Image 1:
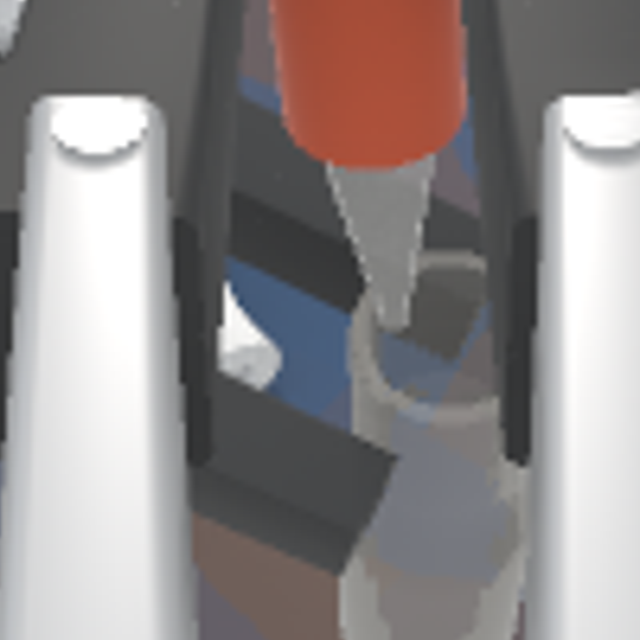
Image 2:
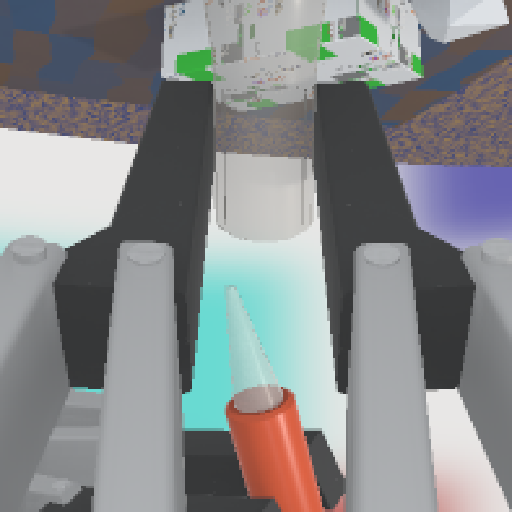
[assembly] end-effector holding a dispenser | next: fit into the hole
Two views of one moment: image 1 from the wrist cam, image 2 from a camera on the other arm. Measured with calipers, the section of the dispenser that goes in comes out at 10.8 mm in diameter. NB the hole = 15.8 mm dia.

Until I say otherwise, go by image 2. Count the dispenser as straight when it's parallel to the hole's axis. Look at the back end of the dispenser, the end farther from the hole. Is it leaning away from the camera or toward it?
Toward it

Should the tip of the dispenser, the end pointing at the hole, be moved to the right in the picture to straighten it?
Yes

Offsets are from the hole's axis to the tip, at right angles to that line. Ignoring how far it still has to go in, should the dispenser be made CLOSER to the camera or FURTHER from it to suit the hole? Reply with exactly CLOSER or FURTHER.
FURTHER

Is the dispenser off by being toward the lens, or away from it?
Toward the lens, 2.7 mm.

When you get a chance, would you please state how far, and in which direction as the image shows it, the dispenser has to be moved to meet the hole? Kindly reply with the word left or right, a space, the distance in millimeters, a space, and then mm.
right 7.0 mm

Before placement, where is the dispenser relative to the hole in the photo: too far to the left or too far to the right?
It's too far to the left.
